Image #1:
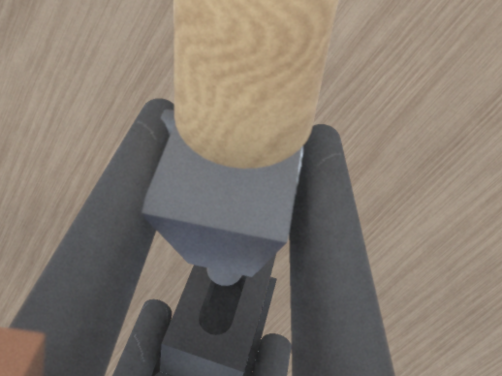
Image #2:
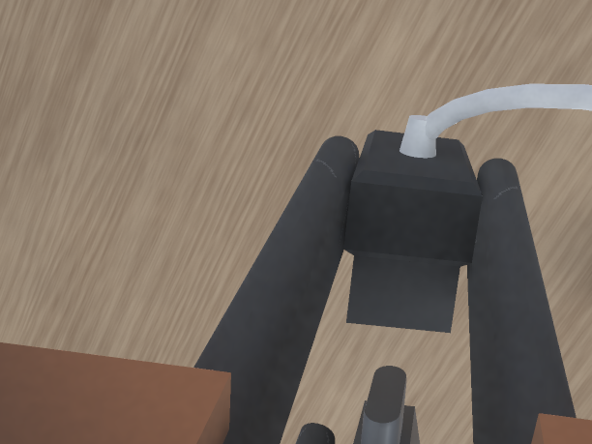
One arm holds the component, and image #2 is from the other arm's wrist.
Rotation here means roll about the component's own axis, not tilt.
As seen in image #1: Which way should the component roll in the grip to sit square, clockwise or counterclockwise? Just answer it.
counterclockwise
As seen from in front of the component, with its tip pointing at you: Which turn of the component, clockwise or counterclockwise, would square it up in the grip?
clockwise
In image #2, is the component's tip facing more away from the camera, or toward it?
toward
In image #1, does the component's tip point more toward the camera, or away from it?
away
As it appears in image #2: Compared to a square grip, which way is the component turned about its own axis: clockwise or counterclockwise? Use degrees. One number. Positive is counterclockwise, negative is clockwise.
4.5
